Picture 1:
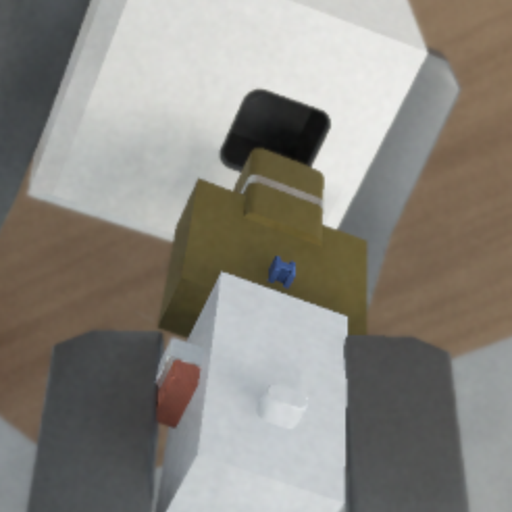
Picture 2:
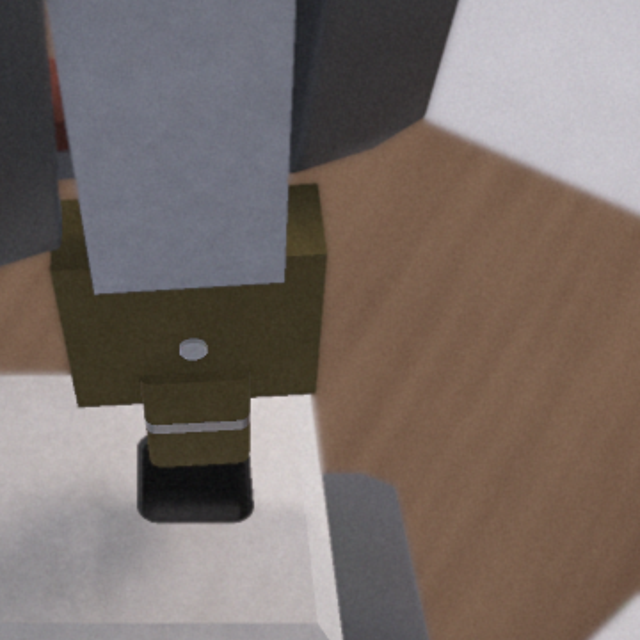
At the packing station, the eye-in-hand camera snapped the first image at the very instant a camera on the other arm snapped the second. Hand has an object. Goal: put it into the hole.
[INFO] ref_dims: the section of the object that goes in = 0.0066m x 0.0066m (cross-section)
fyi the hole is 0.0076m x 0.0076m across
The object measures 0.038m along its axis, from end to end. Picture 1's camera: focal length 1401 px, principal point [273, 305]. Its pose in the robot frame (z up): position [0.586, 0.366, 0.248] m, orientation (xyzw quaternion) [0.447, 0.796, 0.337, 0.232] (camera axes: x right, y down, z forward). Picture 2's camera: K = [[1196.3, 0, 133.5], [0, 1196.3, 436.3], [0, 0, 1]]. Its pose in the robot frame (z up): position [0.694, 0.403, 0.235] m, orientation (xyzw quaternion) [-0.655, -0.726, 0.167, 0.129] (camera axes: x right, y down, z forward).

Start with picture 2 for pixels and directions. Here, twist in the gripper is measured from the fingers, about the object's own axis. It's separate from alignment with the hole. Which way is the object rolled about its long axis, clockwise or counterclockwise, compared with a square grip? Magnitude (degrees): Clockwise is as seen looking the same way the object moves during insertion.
clockwise, 21 degrees
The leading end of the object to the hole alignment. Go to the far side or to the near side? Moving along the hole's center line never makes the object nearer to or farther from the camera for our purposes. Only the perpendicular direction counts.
far side
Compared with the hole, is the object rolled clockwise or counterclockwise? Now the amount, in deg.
counterclockwise, 1 degree
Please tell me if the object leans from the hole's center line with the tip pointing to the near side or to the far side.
far side
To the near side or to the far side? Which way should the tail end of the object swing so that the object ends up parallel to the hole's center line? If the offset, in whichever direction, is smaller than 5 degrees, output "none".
far side
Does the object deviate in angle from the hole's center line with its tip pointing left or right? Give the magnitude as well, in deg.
right, 4 degrees
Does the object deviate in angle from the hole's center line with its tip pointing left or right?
right
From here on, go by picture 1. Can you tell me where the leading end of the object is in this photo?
[275, 187]
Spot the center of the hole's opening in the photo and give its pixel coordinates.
[275, 139]
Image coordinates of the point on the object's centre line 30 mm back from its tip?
[253, 436]
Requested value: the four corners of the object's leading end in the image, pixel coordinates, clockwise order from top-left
[254, 143], [327, 171], [296, 230], [225, 203]
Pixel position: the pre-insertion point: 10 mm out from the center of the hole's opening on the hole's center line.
[283, 195]
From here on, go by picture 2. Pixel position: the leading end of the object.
[198, 425]
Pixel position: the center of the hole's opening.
[194, 476]
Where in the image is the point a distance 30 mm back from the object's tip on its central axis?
[176, 68]
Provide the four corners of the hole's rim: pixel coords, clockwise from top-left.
[141, 436], [243, 436], [249, 518], [142, 518]
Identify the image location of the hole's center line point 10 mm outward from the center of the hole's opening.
[200, 382]
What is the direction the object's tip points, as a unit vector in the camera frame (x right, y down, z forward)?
[0.08, 0.54, 0.84]
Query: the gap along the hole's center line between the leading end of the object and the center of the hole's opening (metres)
0.0069 m
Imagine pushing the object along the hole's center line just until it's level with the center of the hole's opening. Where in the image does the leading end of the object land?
[194, 488]
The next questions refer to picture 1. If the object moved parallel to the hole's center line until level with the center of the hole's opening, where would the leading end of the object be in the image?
[270, 149]
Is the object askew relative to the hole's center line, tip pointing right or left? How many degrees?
right, 8 degrees
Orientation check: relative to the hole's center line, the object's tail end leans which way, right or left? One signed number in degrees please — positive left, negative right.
8
